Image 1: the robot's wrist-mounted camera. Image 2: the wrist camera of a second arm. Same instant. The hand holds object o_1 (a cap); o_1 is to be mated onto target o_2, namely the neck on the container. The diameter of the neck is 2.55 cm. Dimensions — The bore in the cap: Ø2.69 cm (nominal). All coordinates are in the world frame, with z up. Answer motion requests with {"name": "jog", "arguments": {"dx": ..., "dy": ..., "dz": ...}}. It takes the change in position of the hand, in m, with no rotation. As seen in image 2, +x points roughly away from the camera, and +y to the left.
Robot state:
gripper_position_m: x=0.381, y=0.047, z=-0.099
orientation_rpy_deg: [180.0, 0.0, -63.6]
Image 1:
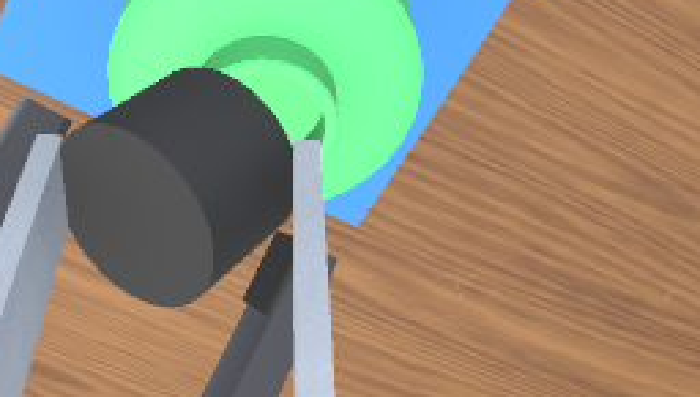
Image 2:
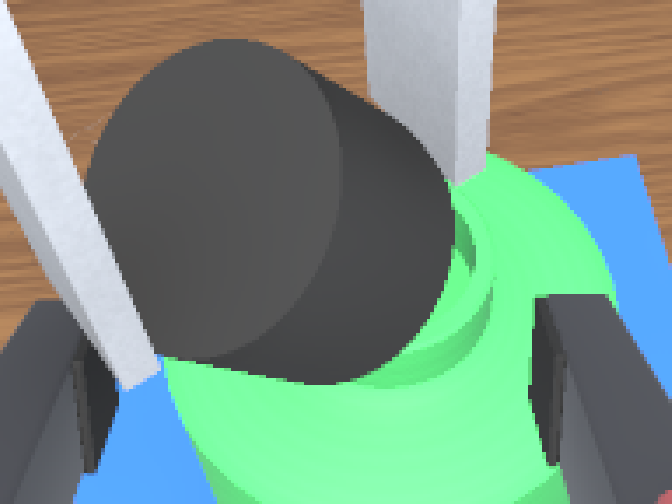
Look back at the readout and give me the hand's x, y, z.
x=0.381, y=0.047, z=-0.099
